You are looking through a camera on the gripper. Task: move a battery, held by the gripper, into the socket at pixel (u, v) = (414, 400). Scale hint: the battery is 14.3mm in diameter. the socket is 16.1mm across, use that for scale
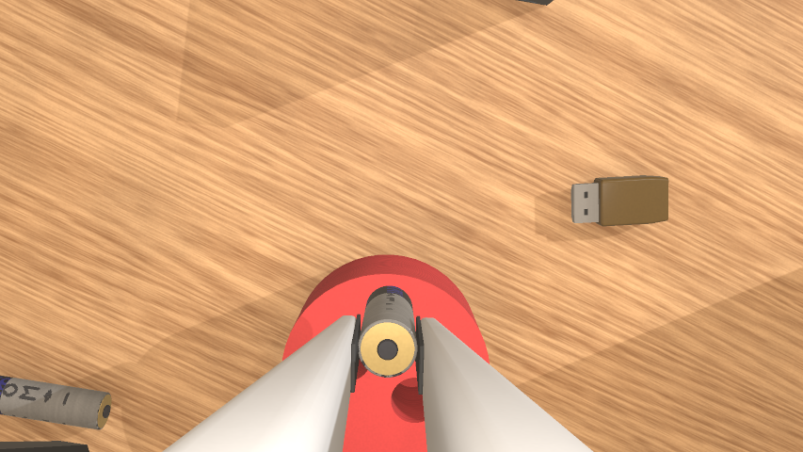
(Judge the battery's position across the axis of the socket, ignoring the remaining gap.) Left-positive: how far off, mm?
7 mm
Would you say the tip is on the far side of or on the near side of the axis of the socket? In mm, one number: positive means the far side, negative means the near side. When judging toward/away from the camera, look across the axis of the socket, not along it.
-37
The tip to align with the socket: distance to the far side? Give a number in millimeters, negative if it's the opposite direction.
37
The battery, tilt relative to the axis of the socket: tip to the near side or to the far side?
far side
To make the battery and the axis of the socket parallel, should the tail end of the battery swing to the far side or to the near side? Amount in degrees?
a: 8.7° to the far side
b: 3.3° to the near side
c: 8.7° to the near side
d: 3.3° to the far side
d
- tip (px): (389, 308)
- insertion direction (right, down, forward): [0.01, -0.18, 0.98]
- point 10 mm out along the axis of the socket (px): (415, 411)
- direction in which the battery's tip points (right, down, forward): [0.01, -0.12, 0.99]
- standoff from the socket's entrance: 17 mm
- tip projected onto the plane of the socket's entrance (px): (389, 295)
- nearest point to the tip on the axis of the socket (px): (416, 420)
